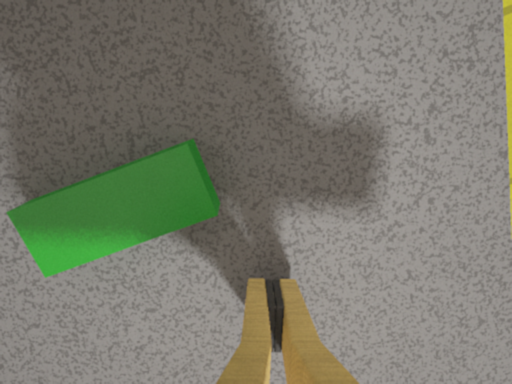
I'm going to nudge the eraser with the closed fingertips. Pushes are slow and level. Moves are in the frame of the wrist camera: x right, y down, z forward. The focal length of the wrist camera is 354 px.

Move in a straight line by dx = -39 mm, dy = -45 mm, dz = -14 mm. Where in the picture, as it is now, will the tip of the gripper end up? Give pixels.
(132, 151)

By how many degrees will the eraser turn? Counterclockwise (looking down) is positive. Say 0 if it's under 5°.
57

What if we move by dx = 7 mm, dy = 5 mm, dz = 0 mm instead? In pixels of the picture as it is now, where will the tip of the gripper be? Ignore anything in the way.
(293, 314)

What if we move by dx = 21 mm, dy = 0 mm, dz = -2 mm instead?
(337, 301)
